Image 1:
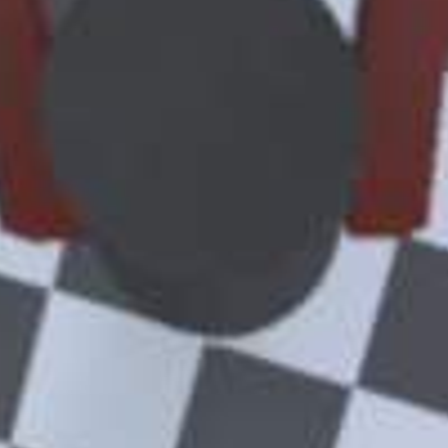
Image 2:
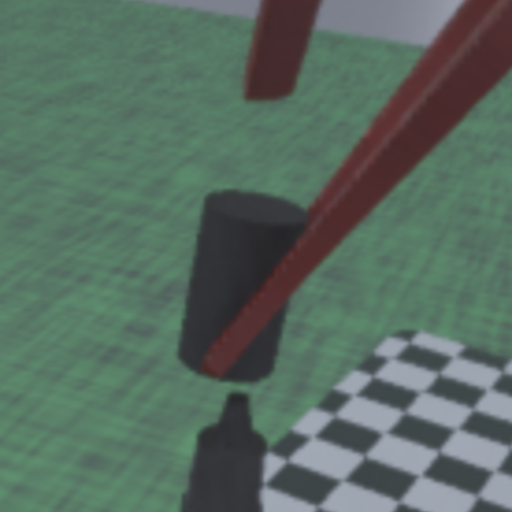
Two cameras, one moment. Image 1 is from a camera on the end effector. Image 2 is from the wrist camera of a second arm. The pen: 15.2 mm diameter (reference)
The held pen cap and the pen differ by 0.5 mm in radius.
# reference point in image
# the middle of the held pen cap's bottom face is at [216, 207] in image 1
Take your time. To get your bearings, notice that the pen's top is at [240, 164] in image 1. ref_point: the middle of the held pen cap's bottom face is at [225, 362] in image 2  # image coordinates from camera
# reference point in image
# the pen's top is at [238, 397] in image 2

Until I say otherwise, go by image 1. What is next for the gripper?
Swing the held pen cap's top 3.0° right and 2.6° down in the image, pivoting on its bottom. Move the held pen cap 2.1 mm right and 3.8 mm up in the image. Then guide it straight on.
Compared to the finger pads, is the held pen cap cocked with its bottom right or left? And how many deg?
0.0°
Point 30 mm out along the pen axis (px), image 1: [261, 87]
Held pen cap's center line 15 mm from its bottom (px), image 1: [210, 165]
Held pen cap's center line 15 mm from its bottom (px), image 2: [240, 286]
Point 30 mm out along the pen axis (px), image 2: [262, 245]
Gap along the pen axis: 5.7 mm
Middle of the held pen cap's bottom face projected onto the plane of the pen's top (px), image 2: [221, 388]
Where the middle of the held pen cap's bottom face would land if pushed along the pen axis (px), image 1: [214, 217]
